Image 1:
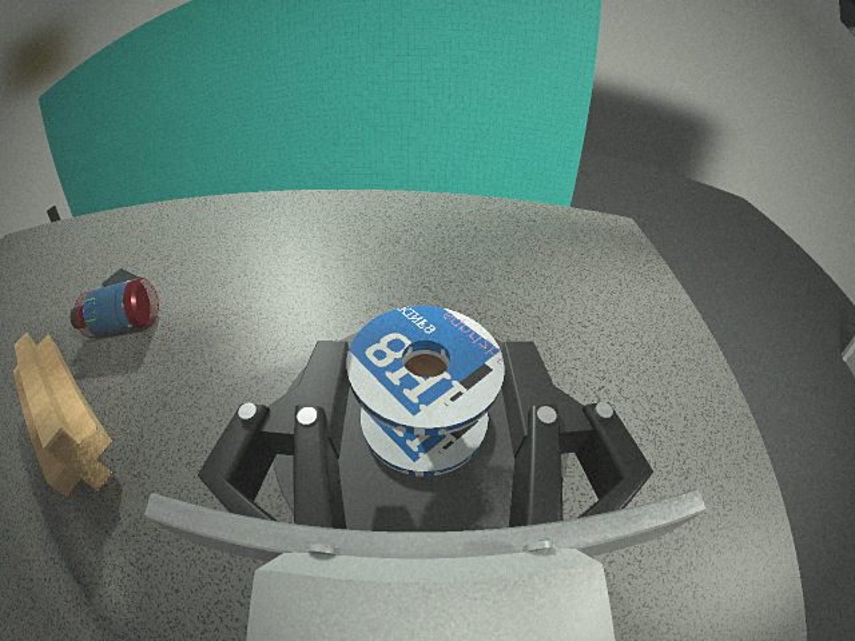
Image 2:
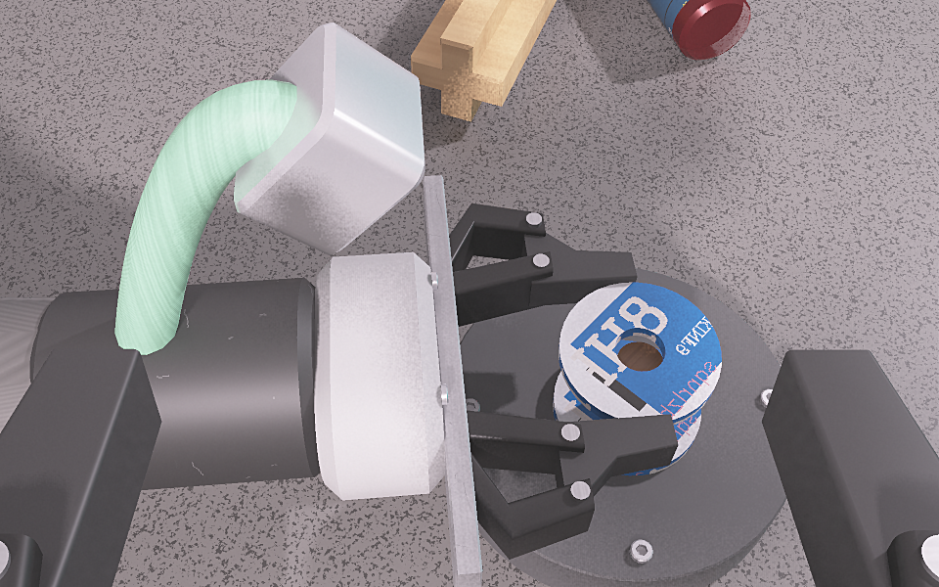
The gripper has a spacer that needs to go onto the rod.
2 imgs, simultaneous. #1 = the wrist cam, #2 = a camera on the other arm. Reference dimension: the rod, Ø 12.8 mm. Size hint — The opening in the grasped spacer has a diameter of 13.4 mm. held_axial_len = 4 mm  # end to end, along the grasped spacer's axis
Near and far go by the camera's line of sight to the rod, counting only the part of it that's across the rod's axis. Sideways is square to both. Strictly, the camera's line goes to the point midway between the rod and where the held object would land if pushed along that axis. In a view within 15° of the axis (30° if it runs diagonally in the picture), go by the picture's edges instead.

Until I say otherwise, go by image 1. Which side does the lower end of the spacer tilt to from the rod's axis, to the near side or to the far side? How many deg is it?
1° to the far side
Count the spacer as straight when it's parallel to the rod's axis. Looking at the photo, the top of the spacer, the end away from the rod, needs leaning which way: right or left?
left
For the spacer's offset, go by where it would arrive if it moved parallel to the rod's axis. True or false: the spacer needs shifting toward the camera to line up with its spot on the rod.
False
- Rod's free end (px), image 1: [425, 370]
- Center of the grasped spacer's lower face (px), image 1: [425, 367]
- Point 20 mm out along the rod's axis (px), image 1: [426, 318]
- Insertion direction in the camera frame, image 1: [-0.02, 0.74, 0.67]
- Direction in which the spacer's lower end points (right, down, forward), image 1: [-0.06, 0.73, 0.68]
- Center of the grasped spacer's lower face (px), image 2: [637, 356]
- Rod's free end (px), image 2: [640, 361]
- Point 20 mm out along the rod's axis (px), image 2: [653, 320]
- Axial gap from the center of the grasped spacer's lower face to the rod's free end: 2 mm
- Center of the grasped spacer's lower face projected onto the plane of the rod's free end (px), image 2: [636, 361]
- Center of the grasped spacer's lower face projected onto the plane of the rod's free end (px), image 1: [425, 373]
